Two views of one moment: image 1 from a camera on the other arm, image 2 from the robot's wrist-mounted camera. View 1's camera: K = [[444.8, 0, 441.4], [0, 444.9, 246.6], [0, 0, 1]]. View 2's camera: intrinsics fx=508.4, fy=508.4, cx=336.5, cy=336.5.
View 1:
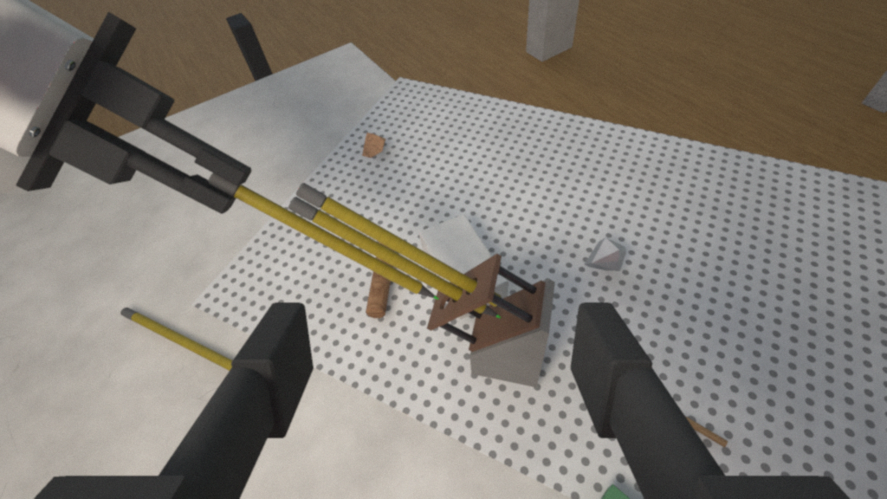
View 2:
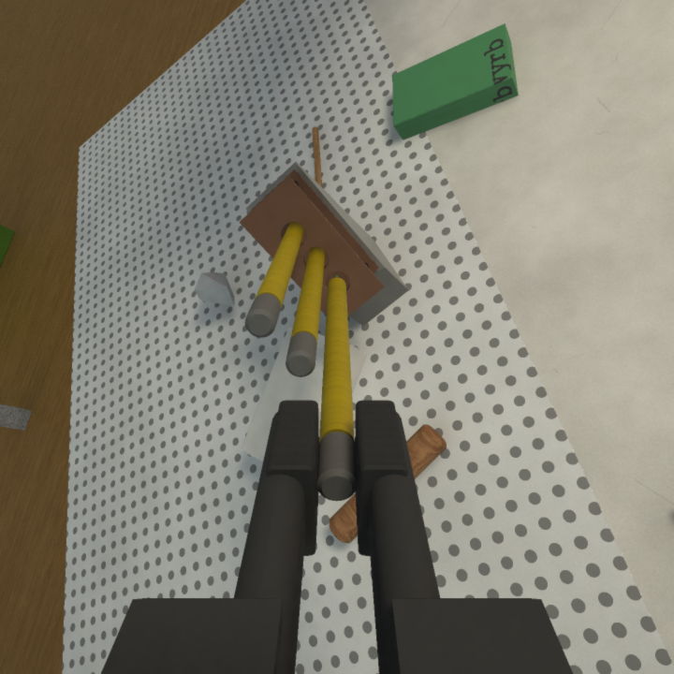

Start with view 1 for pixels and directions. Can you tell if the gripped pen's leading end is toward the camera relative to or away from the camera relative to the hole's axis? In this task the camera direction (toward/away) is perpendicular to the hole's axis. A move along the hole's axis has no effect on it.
toward

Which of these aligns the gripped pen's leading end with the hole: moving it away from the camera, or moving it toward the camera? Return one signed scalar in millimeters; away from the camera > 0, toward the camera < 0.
5.0
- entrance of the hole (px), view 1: (444, 301)
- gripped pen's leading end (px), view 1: (438, 299)
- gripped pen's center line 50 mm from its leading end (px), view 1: (369, 261)
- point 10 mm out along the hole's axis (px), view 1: (432, 294)
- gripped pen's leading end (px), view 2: (336, 276)
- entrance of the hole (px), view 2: (337, 283)
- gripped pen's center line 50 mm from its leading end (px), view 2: (336, 314)
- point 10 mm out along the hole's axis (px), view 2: (337, 289)
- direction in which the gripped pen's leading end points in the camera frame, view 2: [0.00, -0.39, 0.92]
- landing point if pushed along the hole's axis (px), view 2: (336, 272)
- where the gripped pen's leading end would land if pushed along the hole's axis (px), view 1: (447, 303)
